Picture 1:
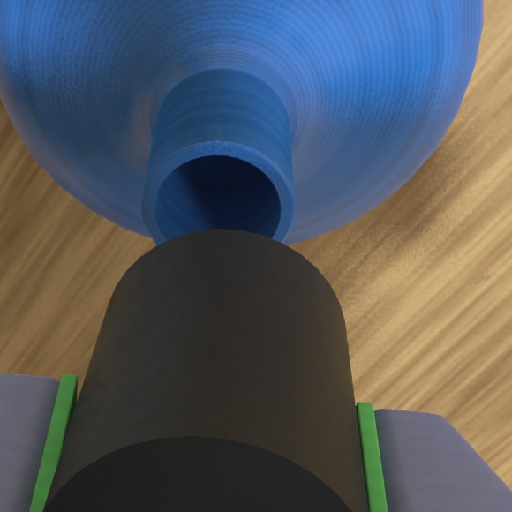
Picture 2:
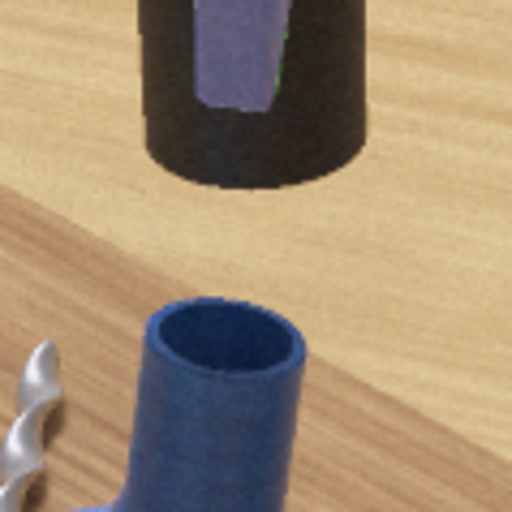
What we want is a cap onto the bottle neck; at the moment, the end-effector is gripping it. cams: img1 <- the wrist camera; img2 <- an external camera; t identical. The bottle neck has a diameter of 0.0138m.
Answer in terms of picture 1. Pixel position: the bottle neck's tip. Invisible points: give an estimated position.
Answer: (217, 210)
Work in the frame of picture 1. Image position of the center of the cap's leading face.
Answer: (223, 338)
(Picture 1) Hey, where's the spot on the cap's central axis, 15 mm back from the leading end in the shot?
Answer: (212, 456)
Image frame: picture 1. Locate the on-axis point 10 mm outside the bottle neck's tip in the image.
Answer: (213, 273)
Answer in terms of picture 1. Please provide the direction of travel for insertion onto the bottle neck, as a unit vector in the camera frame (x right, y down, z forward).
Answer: [0.09, -0.54, 0.84]
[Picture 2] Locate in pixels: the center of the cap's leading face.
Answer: (255, 139)
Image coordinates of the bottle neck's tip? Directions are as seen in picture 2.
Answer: (226, 336)
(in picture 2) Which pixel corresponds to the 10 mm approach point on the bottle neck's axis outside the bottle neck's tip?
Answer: (240, 233)
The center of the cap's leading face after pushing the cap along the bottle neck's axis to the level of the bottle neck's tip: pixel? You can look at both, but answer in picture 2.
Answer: (229, 331)
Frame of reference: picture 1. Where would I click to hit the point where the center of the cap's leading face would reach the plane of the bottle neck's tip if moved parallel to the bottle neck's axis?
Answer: (229, 212)
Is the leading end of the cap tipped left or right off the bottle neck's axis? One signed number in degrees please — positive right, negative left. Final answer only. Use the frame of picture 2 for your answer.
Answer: 8.5
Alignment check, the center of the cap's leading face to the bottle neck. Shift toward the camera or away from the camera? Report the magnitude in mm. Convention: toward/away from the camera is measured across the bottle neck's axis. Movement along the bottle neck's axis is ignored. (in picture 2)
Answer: toward, 1.0 mm
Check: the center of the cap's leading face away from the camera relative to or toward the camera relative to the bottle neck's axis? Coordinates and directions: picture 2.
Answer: away
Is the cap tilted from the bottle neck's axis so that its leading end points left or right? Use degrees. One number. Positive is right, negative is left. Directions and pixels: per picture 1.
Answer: 1.6
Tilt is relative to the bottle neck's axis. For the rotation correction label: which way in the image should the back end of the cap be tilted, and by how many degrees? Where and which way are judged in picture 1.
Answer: Right, 1.6°
